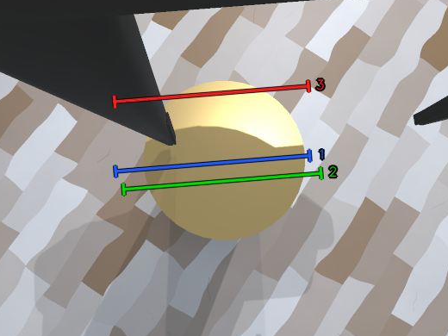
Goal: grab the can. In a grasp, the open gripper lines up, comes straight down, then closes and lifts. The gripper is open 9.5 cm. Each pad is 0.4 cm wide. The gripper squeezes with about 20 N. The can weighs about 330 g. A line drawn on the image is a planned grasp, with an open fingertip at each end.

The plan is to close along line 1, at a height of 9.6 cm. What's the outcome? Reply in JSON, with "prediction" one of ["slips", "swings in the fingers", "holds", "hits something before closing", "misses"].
{"prediction": "holds"}
